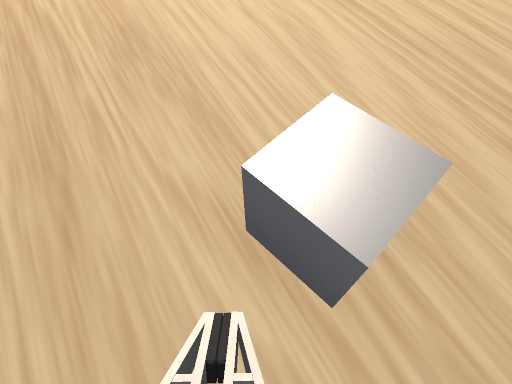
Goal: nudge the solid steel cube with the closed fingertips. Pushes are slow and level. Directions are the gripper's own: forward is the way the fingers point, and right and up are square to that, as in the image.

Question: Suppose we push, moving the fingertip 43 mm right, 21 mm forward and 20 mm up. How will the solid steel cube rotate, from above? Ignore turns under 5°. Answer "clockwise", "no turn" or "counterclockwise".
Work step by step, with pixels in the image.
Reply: The push goes from [223, 321] to [349, 232].
In the image, it goes mostly right.
The center of mass is at [332, 202]. Projected to the push's height, it's at [336, 191].
The push's line passes below the center of mass.
Pushing right, below the center of mass, turns it counterclockwise.
Answer: counterclockwise

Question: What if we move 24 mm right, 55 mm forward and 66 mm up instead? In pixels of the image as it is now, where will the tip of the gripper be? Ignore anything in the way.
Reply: [289, 96]

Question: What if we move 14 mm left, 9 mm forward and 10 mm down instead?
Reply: [184, 328]
